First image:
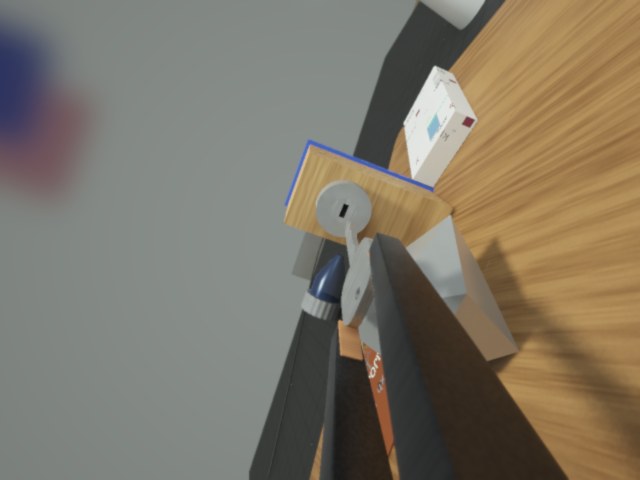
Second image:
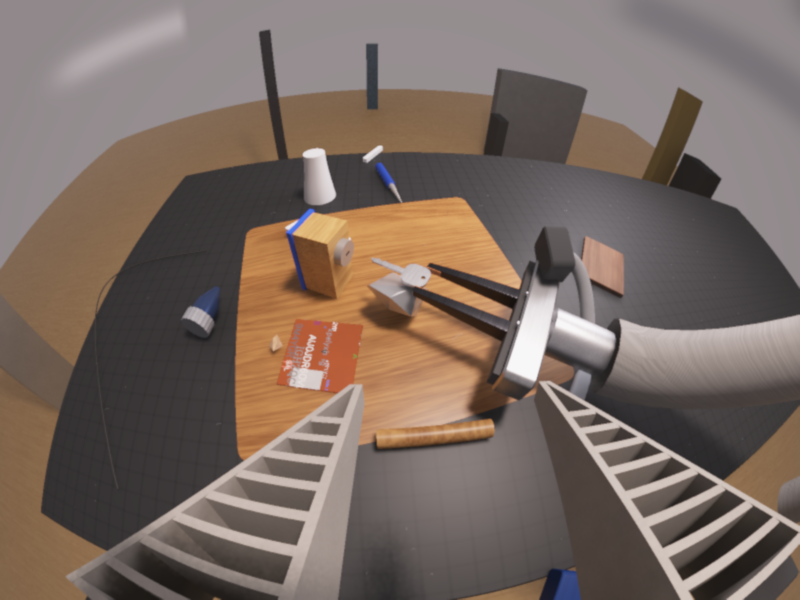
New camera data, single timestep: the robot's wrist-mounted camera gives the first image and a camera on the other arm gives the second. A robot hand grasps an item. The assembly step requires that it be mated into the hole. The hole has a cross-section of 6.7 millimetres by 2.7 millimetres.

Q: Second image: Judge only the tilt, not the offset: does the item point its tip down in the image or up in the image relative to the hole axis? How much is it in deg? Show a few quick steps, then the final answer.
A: Tip at [371, 258]
50 mm back along its center line: [420, 277]
If it were straight, that would be at [422, 274]
The difference has a component of 4.1 px down in the image
At about 1.12 px/mm, that's 4.1 / 1.12 = 3.7 mm
Its tail end leans asin(3.7 / 50) = 4° that way, so its tip points up in the image
=> Up, 4°
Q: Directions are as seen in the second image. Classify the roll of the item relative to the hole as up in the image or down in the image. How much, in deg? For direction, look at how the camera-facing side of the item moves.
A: Down, 3°
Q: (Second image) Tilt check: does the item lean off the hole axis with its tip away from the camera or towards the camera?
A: Away
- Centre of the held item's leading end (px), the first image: [349, 223]
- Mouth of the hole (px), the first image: [343, 210]
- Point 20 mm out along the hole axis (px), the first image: [347, 223]
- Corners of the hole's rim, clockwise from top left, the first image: [343, 203], [349, 205], [343, 218], [338, 216]
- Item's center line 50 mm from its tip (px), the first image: [361, 290]
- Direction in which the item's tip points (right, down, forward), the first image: [0.00, -0.42, 0.91]
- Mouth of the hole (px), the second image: [347, 253]
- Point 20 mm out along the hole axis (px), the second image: [366, 258]
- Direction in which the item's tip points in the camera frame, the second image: [-0.89, -0.37, 0.26]
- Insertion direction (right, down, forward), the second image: [-0.93, -0.31, 0.22]
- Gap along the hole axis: 25.0 mm
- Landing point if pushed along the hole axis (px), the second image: [348, 251]
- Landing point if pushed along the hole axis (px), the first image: [344, 207]
